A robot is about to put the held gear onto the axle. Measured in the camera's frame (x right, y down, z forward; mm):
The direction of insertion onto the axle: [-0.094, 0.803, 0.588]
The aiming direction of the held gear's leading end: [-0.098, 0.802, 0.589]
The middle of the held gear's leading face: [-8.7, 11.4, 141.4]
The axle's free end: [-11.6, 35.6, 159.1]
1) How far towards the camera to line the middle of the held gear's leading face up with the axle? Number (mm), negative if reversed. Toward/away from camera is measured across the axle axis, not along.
0.0

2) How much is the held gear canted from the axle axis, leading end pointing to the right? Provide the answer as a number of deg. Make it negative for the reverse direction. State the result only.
0

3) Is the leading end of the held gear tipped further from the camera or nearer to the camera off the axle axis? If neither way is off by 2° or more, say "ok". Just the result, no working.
ok
